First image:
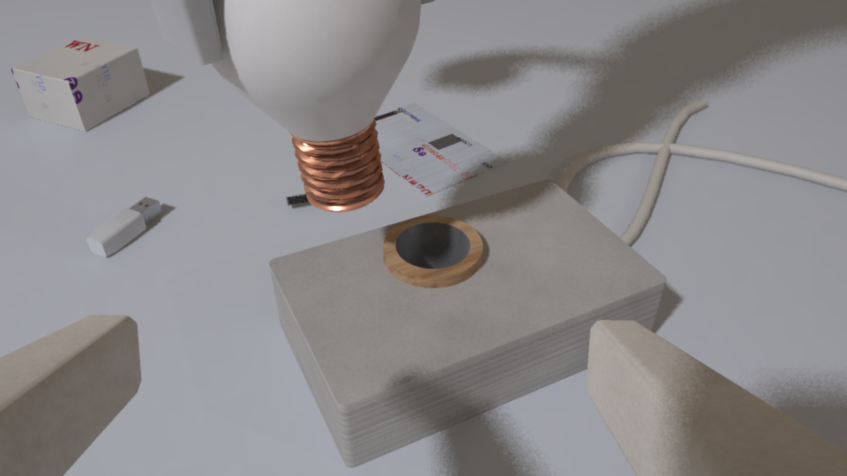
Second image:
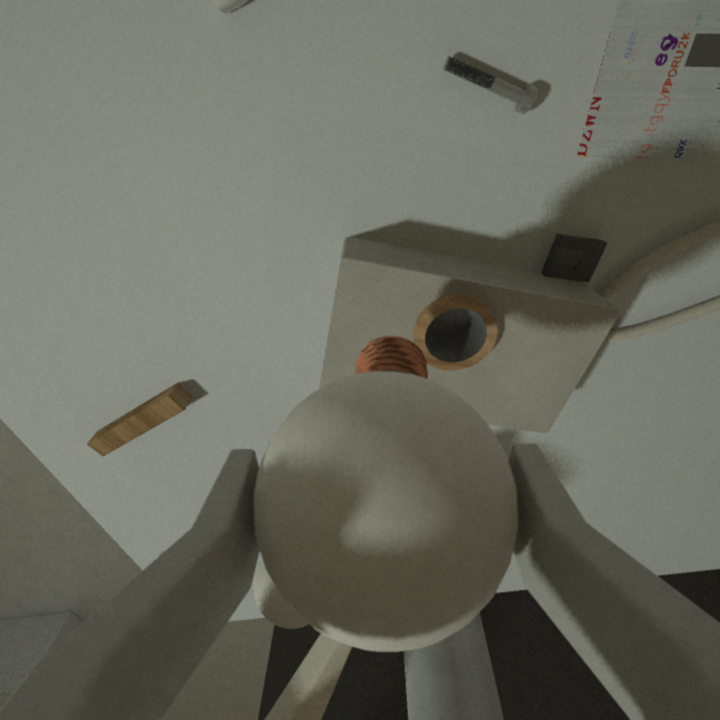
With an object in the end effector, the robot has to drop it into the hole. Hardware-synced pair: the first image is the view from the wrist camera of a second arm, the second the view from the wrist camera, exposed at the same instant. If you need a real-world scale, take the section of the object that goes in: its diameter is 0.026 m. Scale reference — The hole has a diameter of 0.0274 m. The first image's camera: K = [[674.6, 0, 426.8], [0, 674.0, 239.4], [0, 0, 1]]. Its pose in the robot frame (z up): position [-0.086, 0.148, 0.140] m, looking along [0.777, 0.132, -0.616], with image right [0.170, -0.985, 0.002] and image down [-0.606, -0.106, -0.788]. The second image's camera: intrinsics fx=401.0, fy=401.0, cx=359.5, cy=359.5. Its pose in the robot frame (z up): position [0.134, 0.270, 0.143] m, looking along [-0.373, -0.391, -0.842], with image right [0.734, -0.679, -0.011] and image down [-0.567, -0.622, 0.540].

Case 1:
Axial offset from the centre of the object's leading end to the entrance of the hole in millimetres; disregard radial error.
33 mm

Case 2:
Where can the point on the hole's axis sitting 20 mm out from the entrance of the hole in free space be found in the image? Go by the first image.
(433, 199)

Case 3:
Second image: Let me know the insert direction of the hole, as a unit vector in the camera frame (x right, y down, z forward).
[0.01, -0.54, 0.84]

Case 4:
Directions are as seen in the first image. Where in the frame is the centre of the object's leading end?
(345, 189)

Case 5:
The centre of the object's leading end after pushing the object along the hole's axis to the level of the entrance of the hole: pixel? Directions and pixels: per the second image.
(387, 323)

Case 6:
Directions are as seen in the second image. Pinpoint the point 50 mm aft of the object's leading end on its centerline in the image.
(385, 464)

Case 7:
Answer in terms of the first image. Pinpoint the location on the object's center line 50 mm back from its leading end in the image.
(315, 40)

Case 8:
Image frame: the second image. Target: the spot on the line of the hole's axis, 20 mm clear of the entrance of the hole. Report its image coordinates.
(465, 361)

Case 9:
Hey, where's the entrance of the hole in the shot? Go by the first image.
(432, 244)

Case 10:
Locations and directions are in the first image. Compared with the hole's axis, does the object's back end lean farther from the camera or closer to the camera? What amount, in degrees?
closer, 1°

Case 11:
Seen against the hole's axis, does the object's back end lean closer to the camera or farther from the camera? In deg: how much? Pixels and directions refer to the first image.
closer, 1°

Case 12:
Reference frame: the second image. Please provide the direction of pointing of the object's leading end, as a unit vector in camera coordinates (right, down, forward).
[0.10, -0.51, 0.86]

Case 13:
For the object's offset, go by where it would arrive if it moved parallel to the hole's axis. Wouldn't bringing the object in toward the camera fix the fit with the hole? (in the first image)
No

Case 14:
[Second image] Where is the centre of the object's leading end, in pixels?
(391, 364)

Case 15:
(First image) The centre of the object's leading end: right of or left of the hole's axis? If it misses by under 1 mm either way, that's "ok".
left

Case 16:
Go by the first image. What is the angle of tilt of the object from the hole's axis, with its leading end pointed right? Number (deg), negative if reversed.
5

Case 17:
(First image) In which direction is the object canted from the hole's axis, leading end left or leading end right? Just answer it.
right

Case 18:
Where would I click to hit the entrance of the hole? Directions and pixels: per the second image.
(455, 336)

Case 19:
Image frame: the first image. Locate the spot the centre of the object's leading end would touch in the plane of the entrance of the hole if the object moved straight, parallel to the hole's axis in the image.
(352, 268)
